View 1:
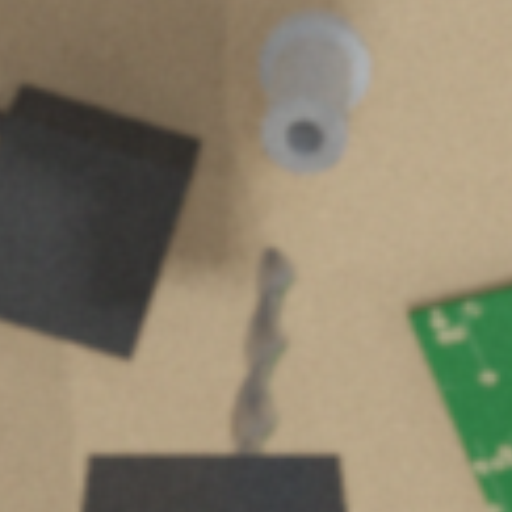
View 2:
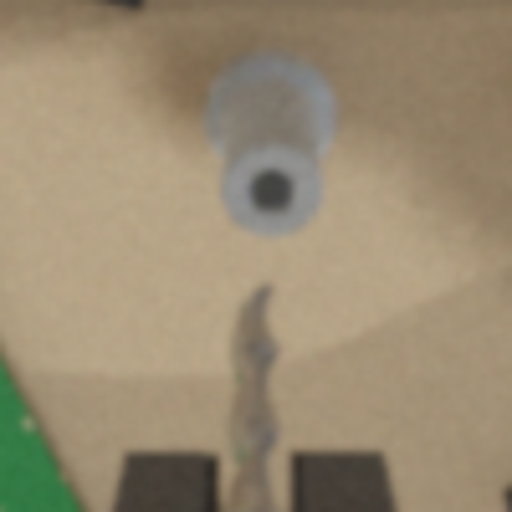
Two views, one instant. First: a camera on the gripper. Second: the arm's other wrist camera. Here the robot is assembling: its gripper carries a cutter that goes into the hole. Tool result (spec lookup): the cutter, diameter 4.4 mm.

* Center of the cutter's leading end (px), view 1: [279, 260]
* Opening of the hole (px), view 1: [303, 139]
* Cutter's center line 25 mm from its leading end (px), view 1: [254, 424]
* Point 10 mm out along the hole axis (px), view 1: [297, 184]
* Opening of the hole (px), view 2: [271, 192]
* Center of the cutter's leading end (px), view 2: [256, 300]
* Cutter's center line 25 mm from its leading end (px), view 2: [256, 474]
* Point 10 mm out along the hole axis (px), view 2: [272, 240]
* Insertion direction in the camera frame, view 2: [0.00, -0.29, 0.96]
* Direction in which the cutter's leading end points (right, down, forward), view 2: [0.00, -0.29, 0.96]
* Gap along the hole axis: 22 mm
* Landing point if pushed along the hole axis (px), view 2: [257, 185]
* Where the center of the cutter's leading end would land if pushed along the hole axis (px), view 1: [296, 149]
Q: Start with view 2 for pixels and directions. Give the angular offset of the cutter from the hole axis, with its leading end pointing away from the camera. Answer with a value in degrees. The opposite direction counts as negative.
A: 0
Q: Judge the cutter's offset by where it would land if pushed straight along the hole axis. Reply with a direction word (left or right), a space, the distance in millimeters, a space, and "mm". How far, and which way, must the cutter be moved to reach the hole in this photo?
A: right 1 mm
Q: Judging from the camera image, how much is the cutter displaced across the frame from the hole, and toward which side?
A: 1 mm toward the left
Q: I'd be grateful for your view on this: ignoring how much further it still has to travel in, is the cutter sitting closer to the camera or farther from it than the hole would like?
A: closer
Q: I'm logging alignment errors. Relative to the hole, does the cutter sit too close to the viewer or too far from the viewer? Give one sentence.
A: It sits too close to the viewer.
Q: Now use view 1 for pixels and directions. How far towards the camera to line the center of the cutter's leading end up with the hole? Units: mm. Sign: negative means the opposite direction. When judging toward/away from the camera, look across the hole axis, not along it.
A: 2
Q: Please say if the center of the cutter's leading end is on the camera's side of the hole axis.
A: No
